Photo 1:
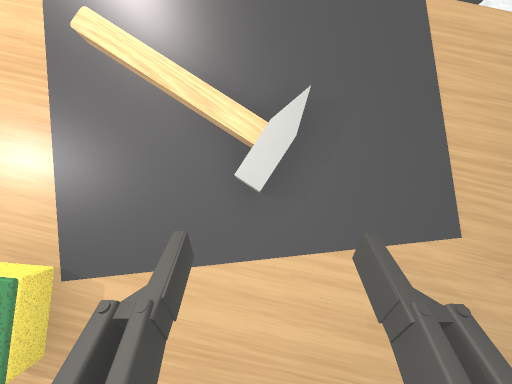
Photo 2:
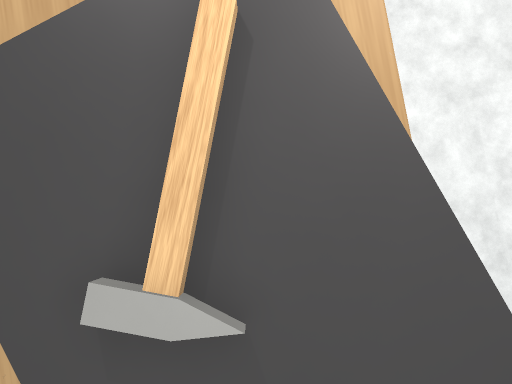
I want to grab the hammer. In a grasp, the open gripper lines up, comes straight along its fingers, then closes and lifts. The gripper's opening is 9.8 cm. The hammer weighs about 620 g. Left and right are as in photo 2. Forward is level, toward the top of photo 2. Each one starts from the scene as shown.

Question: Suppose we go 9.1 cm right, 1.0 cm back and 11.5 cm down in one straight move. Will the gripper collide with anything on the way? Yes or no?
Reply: Yes

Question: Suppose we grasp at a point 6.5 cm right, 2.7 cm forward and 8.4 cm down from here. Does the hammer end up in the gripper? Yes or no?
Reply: Yes

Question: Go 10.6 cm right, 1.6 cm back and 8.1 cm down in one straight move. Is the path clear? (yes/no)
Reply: no

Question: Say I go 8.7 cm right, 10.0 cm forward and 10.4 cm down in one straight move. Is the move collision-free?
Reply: No
